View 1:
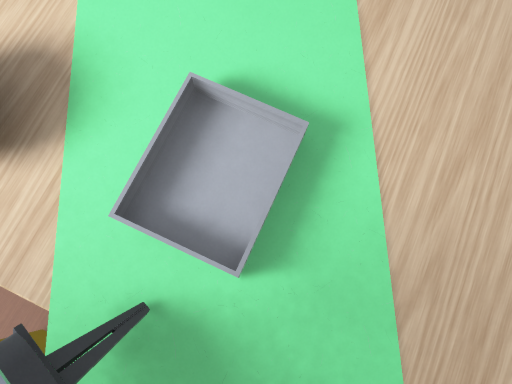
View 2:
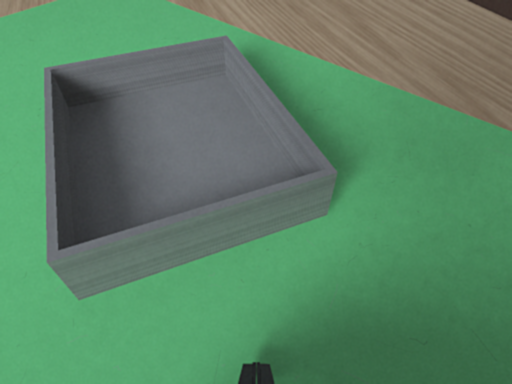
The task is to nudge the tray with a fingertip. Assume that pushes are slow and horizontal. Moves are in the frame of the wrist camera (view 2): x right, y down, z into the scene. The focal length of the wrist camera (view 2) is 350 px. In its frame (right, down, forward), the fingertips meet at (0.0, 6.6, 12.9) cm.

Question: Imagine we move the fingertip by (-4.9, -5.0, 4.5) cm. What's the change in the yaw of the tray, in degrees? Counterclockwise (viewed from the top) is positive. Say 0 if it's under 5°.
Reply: -8

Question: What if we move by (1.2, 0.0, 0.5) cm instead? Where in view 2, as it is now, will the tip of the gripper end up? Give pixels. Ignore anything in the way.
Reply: (288, 365)

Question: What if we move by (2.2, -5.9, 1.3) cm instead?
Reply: (311, 210)

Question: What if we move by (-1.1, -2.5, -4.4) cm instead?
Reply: (213, 359)
